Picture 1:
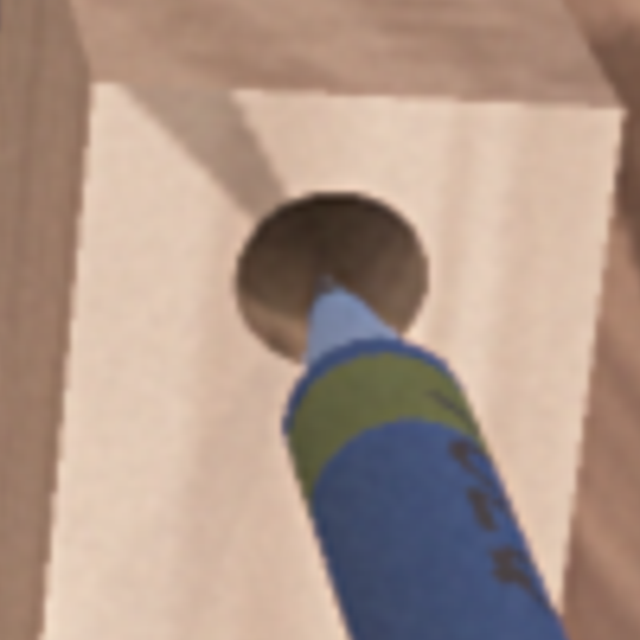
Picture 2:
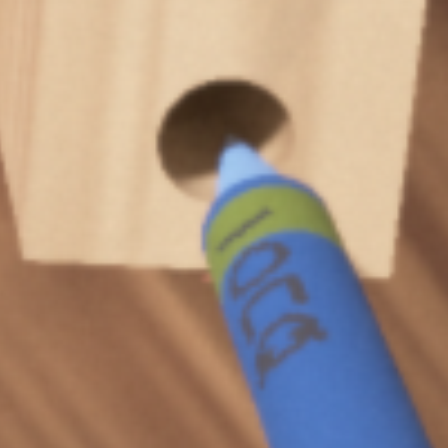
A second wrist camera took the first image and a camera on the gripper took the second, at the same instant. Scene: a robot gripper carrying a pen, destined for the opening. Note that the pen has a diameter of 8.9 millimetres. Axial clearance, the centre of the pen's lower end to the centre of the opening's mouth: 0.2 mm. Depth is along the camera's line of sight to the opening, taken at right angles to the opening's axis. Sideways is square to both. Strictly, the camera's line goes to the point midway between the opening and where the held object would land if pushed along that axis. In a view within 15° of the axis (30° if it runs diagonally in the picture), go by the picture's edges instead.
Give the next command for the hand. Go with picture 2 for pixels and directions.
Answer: It's lined up and straight, so slide it straight in.

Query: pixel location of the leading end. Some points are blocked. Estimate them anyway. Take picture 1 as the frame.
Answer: (325, 283)

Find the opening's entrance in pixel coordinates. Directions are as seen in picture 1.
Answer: (331, 279)

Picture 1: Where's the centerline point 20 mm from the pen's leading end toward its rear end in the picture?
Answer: (396, 476)

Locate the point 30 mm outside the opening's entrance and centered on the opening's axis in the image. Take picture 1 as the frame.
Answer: (446, 583)

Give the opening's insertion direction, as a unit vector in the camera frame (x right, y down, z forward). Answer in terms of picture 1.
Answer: [0.01, -0.27, 0.96]

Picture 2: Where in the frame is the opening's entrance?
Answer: (225, 141)

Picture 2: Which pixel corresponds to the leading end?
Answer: (231, 141)

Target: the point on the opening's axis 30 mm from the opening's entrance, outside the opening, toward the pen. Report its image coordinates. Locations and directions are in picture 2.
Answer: (303, 348)

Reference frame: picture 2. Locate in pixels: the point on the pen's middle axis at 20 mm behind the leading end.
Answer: (281, 272)

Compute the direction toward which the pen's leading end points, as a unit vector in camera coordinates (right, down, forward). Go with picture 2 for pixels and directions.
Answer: [0.01, -0.27, 0.96]

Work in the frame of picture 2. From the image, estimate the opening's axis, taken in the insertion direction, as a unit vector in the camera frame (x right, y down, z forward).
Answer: [0.01, -0.27, 0.96]

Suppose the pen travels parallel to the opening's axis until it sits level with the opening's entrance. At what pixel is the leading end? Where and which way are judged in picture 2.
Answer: (230, 140)

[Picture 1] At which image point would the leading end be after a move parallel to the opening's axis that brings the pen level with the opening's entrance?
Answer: (324, 282)
